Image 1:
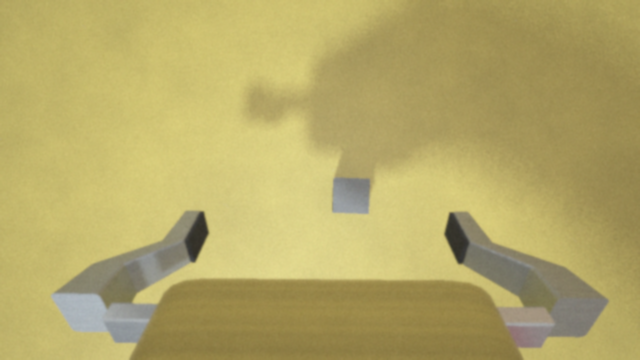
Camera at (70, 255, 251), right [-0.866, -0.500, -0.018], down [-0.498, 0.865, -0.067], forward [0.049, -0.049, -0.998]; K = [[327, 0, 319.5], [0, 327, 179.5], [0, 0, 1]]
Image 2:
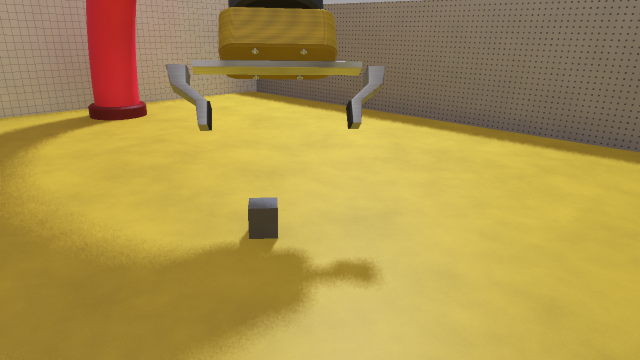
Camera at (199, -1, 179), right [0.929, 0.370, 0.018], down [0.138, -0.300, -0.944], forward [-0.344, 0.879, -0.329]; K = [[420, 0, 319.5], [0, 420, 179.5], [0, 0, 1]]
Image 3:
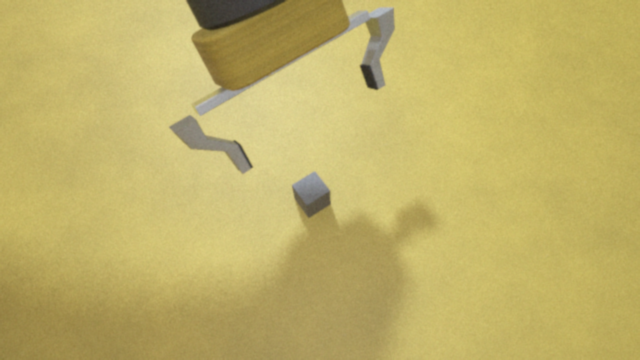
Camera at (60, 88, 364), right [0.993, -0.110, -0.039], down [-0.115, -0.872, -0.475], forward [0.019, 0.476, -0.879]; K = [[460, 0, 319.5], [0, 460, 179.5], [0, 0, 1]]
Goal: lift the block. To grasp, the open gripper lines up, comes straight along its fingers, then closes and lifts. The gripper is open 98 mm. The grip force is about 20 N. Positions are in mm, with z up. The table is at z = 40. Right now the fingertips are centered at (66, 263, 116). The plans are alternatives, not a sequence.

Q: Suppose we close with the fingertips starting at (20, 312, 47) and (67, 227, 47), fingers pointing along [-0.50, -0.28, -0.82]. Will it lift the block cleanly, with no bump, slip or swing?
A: Yes

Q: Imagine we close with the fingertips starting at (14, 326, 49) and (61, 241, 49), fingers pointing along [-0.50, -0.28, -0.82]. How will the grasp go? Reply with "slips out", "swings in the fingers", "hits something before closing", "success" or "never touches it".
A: hits something before closing

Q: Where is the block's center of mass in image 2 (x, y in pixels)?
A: (263, 217)
